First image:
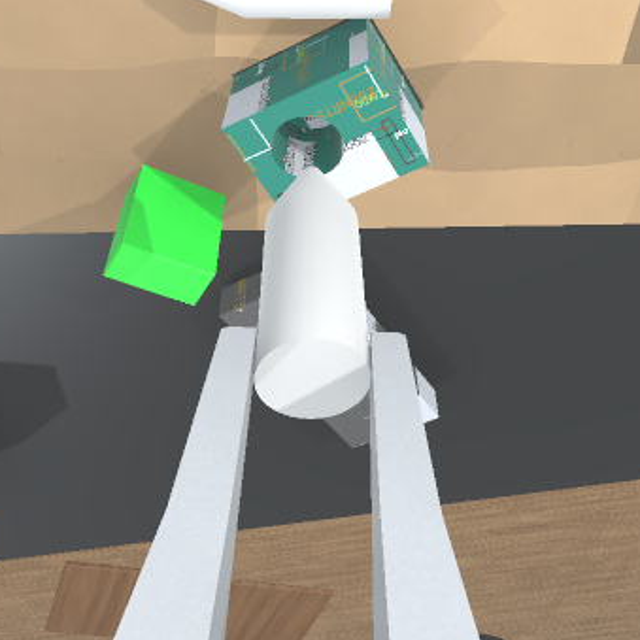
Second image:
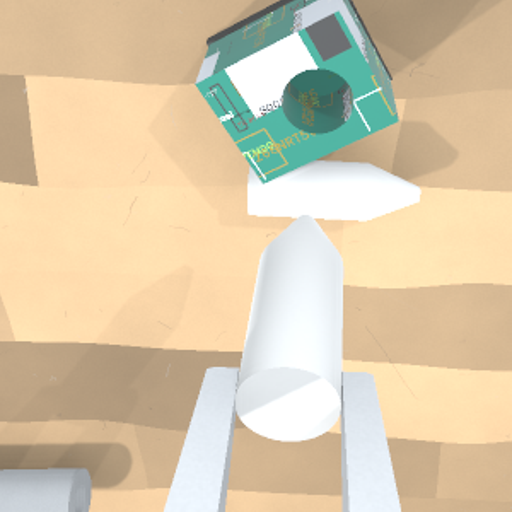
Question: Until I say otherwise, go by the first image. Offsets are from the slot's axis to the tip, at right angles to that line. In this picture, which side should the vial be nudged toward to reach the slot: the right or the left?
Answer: It should be nudged toward the left.
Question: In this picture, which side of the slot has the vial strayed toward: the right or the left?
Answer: It has strayed toward the right.
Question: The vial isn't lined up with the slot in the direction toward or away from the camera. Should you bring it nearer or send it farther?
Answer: Farther
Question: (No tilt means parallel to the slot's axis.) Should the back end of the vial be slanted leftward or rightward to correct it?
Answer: It should be slanted leftward.
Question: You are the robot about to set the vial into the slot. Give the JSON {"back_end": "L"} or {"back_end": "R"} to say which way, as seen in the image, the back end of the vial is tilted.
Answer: {"back_end": "R"}
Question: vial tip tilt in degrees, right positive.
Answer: -2
